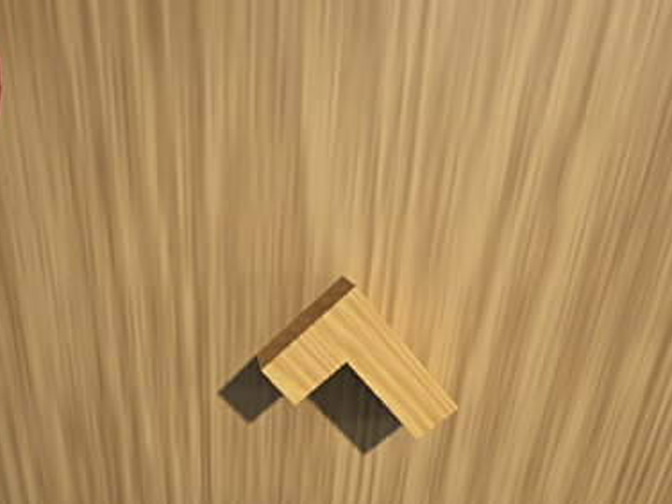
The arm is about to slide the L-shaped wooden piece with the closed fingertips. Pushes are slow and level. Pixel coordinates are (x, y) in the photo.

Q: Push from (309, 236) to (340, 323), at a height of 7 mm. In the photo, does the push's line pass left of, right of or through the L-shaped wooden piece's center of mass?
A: Through it

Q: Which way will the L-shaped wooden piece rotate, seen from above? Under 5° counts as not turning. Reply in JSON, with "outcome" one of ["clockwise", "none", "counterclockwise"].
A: {"outcome": "none"}
